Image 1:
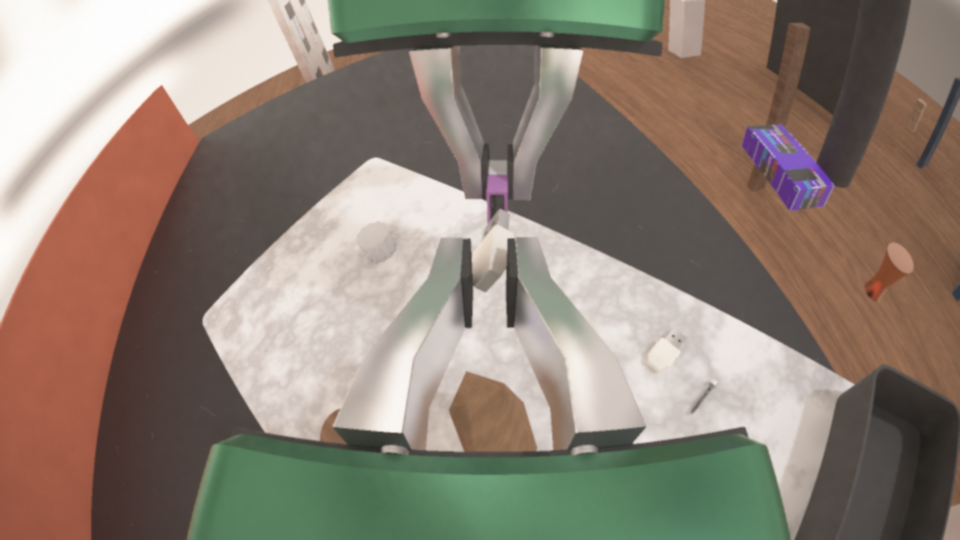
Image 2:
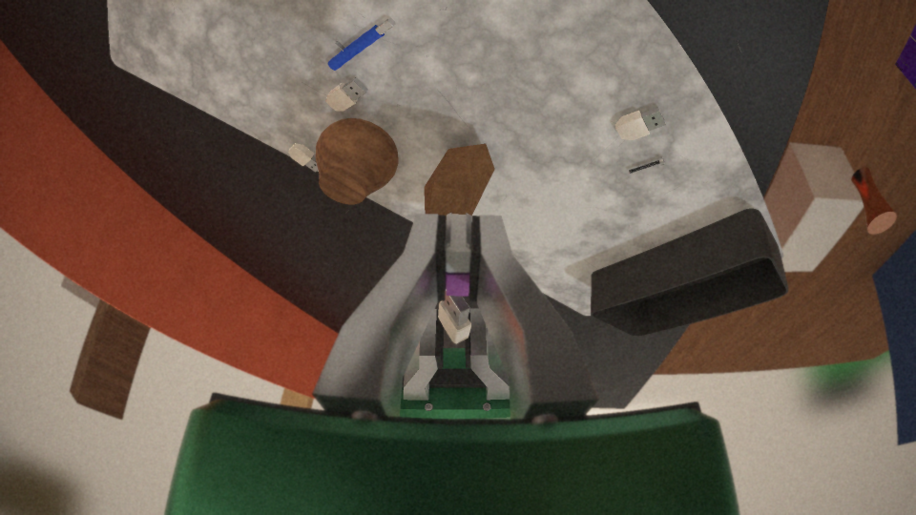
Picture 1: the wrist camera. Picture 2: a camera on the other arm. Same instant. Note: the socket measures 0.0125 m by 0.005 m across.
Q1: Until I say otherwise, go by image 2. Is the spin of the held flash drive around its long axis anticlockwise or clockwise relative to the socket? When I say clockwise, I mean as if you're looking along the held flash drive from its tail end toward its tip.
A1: clockwise
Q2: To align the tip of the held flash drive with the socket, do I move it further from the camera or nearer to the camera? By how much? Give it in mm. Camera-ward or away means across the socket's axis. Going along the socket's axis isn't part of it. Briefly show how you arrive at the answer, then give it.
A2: Image 2: tip at [457, 298], socket at [457, 277]
Image 1: tip at [496, 221], socket at [497, 208]
Let g be the gap along the axis, d the offset away from image 2's camera, and s the offset to the right in image 2
s ≈ 0.1 mm
In image 2 it looks 8.0 mm out along the axis: 0.56 g - 0.83 d = 8.0
In image 1 it looks 4.9 mm out along the axis: 0.58 g + 0.81 d - 0.03 s = 4.9
Solving: g = 11.3 mm, d = -2.0 mm
So: further, 2.0 mm
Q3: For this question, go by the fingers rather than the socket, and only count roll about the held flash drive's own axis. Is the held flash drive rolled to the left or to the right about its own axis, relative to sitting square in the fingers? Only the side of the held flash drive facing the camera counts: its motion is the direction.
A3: right
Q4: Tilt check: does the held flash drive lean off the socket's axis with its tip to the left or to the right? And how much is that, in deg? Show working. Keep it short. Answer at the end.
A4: Tip at [457, 298]
30 mm back along its center line: [452, 331]
If it were straight, that would be at [456, 332]
The difference has a component of 4.5 px to the left
At about 2.18 px/mm, that's 4.5 / 2.18 = 2.1 mm
Its tail end leans asin(2.1 / 30) = 4° that way, so its tip points to the right
So: right, 4 degrees
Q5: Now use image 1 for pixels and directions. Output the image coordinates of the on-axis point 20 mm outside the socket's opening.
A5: [495, 241]
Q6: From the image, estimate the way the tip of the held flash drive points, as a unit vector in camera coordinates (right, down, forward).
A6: [0.12, -0.70, 0.70]
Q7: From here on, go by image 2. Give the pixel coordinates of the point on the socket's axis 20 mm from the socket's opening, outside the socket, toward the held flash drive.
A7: [457, 305]
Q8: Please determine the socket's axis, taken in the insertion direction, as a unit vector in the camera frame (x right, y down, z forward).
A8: [0.01, -0.61, -0.79]
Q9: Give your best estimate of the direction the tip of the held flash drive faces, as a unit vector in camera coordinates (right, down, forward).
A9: [0.08, -0.60, -0.79]
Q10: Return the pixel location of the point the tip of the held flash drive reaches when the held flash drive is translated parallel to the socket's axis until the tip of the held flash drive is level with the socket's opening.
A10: [457, 282]
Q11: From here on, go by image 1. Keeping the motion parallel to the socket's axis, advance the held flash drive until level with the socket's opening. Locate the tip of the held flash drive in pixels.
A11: [497, 204]
